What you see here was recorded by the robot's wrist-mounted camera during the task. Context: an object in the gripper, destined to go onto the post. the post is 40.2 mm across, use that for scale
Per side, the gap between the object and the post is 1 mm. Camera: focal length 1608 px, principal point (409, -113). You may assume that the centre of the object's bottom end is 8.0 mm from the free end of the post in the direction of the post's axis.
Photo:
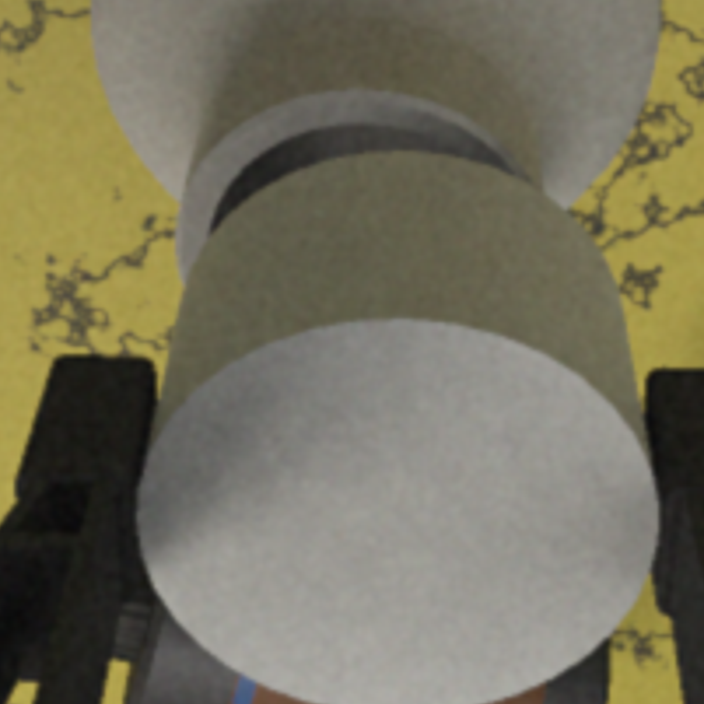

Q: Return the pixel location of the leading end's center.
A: (401, 339)

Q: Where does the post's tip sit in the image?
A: (361, 255)

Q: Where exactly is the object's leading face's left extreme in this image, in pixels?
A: (178, 331)

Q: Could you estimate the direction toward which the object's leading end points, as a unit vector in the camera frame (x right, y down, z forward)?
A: [0.01, -0.40, 0.92]

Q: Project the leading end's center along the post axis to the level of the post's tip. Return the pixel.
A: (402, 290)

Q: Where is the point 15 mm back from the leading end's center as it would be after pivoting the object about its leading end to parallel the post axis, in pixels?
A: (398, 443)

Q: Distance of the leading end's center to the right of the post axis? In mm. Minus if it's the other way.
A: 5

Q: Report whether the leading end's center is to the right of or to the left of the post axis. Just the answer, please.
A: Right

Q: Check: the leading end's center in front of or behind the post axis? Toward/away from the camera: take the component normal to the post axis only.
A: Behind

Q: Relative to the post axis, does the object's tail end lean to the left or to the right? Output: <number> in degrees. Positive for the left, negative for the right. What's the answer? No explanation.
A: -0.1
